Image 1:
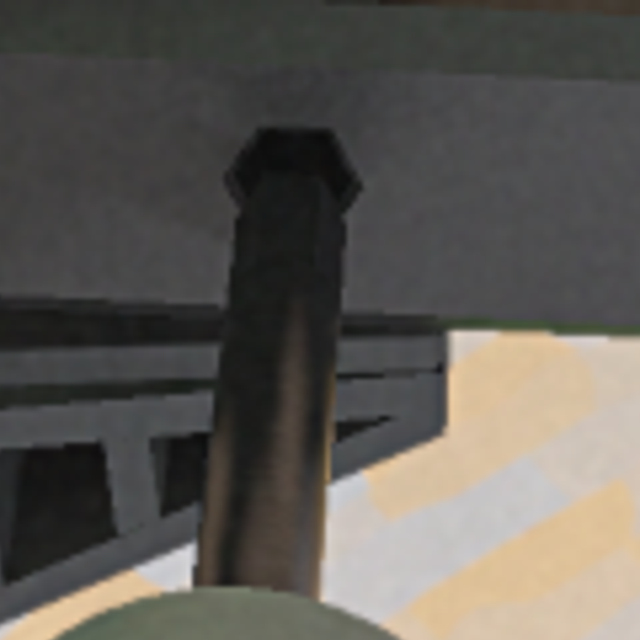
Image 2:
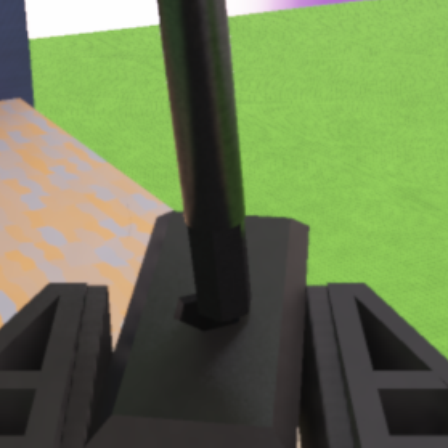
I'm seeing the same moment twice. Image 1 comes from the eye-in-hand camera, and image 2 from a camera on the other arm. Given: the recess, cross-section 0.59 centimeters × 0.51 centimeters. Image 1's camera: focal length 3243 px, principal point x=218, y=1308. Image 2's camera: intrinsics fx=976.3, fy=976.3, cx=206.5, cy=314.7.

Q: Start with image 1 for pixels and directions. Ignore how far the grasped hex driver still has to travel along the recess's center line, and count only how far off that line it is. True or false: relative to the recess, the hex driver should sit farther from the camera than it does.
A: False
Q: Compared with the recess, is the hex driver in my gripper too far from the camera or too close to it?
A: It's too far from the camera.
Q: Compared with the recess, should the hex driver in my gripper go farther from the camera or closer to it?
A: It should go closer to the camera.
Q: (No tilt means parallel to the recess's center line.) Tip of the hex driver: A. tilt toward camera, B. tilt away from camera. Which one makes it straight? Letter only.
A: A
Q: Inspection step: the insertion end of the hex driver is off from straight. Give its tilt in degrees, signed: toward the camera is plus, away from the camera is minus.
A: -5.9°
